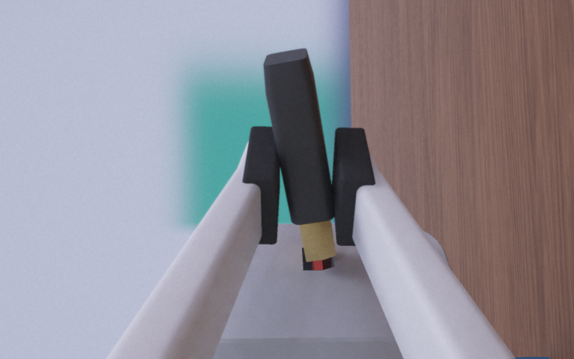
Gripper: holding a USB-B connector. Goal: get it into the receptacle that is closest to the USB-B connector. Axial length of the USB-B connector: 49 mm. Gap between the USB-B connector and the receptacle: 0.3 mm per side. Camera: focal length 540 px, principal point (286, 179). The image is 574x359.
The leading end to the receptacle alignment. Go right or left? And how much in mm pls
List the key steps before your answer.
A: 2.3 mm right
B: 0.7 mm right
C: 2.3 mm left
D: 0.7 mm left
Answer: Leading end at (320, 252), receptacle at (317, 258)
Gap along the axis ≈ 2.5 mm
Pushed straight in, it lands at (320, 259)
Its miss has a component of 2.7 px right
Scale that way ≈ 3.96 px/mm
Offset = 2.7 / 3.96 = 0.7 mm
So: D

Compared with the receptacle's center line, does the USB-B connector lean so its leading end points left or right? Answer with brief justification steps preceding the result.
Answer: Leading end at (320, 252)
30 mm back along its center line: (300, 140)
If it were straight, that would be at (326, 148)
The difference has a component of 26.6 px left
At about 4.47 px/mm, that's 26.6 / 4.47 = 6.0 mm
Its tail end leans asin(6.0 / 30) = 12° that way, so its leading end points right
So: right

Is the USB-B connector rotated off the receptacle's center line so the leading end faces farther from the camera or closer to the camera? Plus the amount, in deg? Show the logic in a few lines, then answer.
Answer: If it were straight, the USB-B connector would be seen about 49° from end-on
It's seen about 59° from end-on
Its tail end leans 59 - 49 = 10° farther from the camera, so its leading end points closer to the camera
So: 10 degrees closer
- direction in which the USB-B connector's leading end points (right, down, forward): [0.18, 0.90, 0.39]
